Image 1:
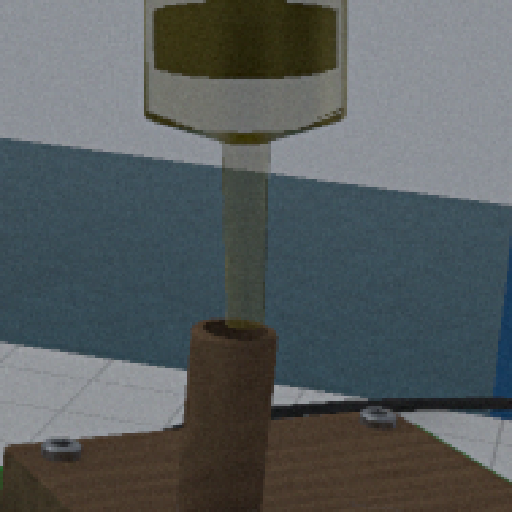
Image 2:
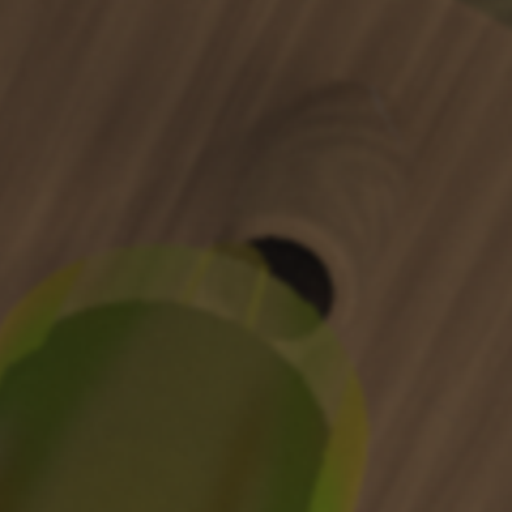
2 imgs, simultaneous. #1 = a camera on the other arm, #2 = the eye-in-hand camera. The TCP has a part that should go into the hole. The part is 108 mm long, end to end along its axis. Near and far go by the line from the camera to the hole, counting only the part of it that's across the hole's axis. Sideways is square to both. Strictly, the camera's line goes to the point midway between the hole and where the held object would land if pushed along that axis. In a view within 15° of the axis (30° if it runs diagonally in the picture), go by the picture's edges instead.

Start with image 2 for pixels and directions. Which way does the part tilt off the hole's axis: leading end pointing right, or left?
left

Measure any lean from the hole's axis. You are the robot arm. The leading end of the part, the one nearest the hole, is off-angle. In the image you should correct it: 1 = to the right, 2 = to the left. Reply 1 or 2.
1

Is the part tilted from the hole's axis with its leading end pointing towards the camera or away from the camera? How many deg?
5° away

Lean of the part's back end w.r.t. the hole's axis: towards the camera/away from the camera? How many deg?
5° towards

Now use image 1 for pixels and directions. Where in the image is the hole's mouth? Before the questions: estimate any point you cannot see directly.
(235, 329)

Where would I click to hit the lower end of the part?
(245, 324)

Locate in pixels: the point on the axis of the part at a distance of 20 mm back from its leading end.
(245, 149)

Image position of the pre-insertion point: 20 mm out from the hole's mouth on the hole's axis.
(251, 158)

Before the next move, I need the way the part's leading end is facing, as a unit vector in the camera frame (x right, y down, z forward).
[0.00, 0.99, 0.15]

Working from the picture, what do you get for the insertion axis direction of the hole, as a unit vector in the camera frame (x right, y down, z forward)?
[-0.09, 0.98, 0.14]

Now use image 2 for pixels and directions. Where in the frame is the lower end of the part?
(233, 272)

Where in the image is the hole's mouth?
(277, 288)

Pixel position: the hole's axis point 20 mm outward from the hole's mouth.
(206, 429)

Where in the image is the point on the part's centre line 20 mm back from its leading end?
(183, 398)

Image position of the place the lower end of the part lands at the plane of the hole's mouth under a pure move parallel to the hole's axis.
(238, 262)

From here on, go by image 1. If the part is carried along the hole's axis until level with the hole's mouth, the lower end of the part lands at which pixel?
(244, 337)

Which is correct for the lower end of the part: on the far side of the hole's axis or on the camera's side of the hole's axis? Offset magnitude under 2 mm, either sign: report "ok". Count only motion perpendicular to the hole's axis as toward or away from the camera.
camera's side
